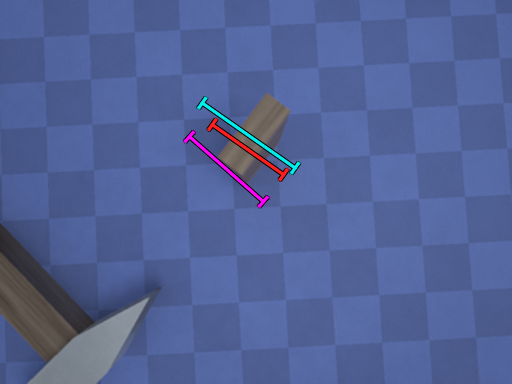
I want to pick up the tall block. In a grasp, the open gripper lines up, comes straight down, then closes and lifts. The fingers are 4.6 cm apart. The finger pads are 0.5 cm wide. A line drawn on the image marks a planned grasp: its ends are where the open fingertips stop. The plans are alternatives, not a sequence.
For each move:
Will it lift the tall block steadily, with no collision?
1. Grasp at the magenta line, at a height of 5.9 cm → Yes.
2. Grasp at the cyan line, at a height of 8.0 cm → No.
